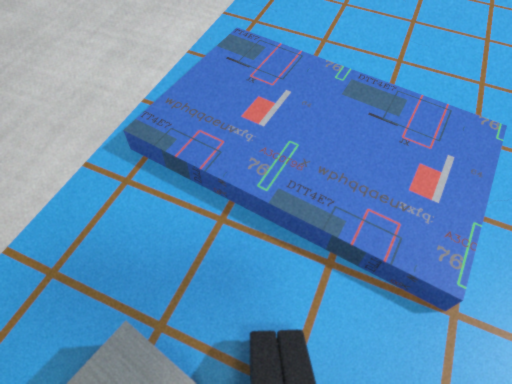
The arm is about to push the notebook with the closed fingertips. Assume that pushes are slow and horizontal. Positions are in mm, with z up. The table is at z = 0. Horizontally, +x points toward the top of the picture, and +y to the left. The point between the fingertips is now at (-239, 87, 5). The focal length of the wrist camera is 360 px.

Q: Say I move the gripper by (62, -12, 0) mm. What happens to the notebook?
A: It slides along with almost no turn.
